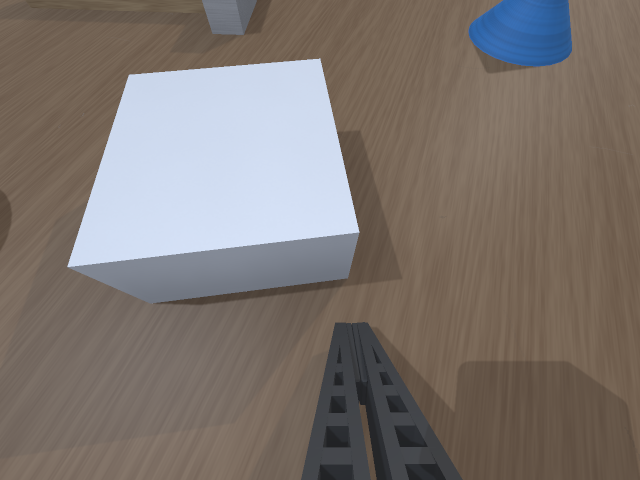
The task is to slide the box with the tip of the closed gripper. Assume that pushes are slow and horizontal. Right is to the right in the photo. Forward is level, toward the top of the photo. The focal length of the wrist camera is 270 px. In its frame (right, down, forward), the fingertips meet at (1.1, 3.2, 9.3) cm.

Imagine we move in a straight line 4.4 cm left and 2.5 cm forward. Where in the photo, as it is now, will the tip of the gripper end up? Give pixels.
(235, 266)

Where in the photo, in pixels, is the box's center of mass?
(238, 176)

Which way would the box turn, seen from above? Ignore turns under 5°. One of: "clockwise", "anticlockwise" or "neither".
clockwise

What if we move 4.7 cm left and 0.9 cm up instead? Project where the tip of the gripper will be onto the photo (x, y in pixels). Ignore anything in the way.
(206, 329)

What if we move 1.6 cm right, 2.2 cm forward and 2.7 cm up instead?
(411, 241)

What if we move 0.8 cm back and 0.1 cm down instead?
(351, 359)
